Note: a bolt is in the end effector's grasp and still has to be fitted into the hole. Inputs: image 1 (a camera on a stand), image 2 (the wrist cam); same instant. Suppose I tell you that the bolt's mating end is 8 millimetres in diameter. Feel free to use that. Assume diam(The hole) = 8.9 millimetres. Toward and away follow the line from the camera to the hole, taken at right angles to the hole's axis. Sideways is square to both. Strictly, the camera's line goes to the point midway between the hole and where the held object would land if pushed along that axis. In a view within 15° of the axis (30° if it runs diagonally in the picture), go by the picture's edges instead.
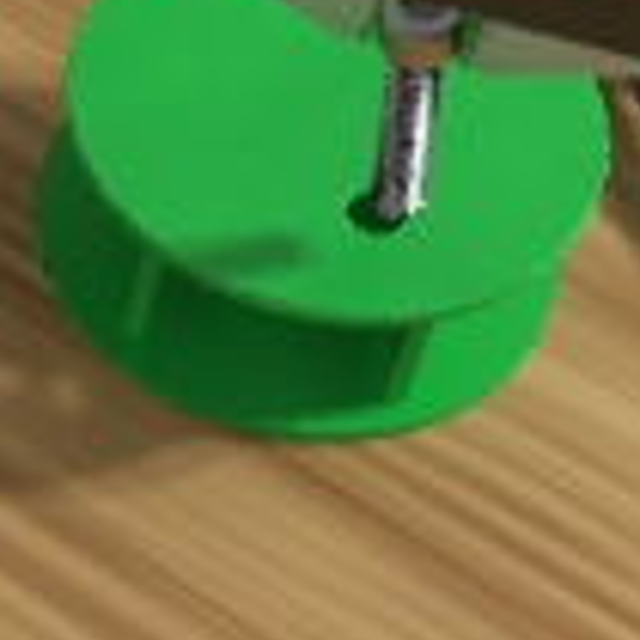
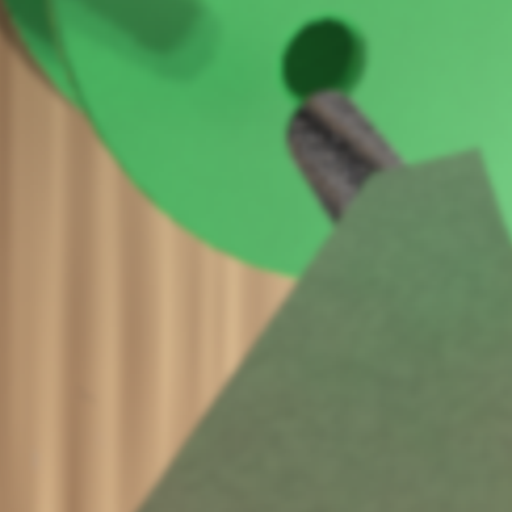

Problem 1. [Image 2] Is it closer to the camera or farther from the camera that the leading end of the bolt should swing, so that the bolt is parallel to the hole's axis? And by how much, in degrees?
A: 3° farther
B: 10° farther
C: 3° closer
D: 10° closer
D
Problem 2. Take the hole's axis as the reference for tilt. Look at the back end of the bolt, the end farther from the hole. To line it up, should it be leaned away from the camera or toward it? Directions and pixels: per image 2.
Away
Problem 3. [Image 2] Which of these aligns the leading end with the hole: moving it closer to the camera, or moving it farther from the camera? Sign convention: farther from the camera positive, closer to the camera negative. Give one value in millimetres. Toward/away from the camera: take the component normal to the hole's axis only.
0
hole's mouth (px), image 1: [375, 209]
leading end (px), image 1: [396, 198]
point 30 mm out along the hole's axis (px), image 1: [423, 73]
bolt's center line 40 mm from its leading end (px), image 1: [419, 35]
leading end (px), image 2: [324, 131]
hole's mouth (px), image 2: [323, 62]
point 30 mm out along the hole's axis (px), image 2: [468, 173]
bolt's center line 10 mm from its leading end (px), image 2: [350, 167]
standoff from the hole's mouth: 8 mm
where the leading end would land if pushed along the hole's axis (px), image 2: [290, 102]
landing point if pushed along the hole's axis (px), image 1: [383, 234]
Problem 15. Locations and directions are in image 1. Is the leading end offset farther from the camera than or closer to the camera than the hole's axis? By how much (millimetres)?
closer, 4 mm
